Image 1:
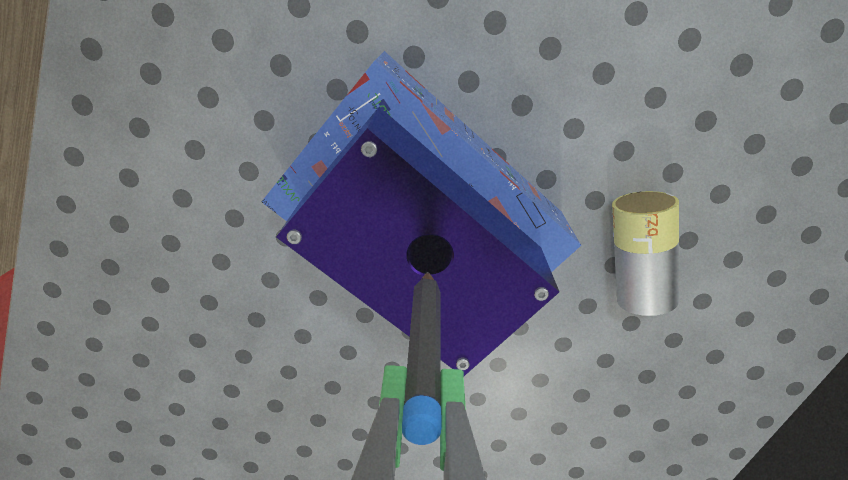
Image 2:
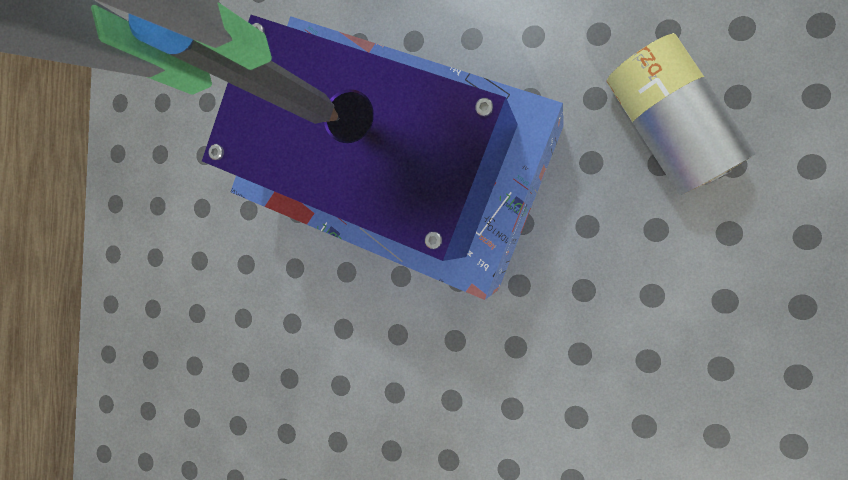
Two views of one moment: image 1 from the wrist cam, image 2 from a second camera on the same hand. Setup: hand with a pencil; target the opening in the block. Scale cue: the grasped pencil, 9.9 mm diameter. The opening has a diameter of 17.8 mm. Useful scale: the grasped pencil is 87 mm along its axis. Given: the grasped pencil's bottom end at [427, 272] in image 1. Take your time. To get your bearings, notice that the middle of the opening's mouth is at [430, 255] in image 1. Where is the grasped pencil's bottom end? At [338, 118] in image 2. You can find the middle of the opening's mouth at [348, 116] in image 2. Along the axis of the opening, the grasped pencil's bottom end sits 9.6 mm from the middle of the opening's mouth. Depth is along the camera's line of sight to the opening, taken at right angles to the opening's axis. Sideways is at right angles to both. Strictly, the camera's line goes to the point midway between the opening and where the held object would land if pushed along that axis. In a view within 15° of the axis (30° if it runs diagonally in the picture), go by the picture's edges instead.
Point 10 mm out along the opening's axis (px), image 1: [429, 266]

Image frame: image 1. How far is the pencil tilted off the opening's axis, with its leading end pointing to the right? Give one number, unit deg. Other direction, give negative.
0

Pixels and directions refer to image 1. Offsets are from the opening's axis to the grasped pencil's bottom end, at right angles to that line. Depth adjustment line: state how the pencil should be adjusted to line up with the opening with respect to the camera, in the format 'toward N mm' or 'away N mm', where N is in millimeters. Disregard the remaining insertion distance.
toward 3 mm

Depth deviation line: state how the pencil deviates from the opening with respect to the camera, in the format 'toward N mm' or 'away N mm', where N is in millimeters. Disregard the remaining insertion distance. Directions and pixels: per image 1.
away 3 mm
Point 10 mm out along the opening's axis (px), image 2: [336, 109]
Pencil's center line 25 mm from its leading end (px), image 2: [303, 99]

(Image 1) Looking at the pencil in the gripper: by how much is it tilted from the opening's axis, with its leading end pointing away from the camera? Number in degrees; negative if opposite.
1
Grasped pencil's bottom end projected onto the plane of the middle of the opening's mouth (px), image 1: [428, 262]
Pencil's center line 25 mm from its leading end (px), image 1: [426, 304]
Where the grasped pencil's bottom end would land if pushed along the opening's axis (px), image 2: [348, 124]
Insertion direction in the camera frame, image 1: [0.02, -0.40, 0.91]
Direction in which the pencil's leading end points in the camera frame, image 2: [0.26, 0.01, 0.97]

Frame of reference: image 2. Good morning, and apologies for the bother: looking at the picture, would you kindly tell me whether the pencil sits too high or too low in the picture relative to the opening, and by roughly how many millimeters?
Too low, by 2 mm

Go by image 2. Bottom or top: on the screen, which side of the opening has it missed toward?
bottom
